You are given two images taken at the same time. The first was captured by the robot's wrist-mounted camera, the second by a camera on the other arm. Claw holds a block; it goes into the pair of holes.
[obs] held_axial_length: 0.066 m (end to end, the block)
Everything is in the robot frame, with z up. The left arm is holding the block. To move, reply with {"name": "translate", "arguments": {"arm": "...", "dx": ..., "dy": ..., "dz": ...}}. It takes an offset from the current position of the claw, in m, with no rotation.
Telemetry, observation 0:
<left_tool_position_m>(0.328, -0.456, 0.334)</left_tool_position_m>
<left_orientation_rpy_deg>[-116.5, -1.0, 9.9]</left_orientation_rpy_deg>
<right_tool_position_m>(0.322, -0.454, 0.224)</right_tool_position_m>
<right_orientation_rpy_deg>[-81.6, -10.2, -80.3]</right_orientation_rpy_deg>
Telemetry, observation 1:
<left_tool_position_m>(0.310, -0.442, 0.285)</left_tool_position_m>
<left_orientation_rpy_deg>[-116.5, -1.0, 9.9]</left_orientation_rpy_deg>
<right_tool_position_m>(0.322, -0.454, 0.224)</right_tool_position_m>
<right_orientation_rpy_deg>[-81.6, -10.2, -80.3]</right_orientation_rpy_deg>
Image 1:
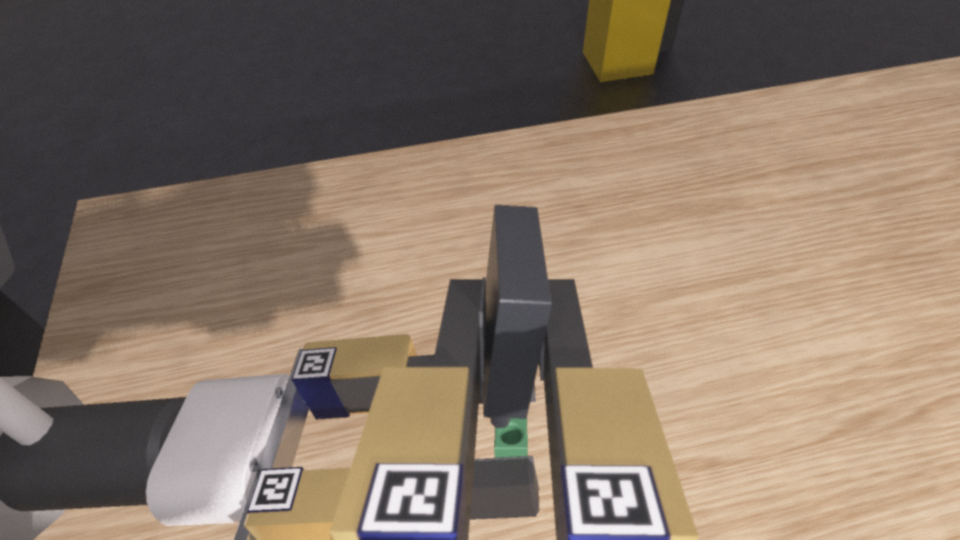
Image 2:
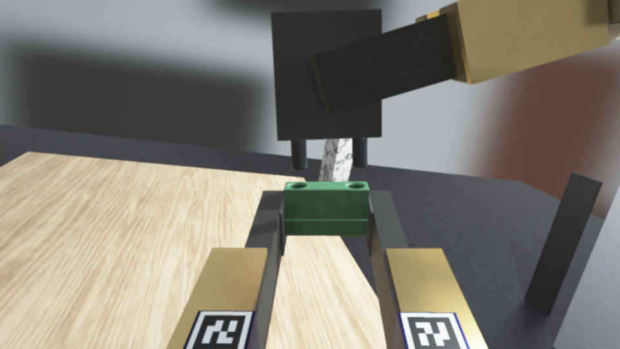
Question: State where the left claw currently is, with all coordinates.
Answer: (0.310, -0.442, 0.285)

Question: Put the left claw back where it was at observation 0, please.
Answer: {"name": "translate", "arguments": {"arm": "left", "dx": 0.018, "dy": -0.014, "dz": 0.049}}
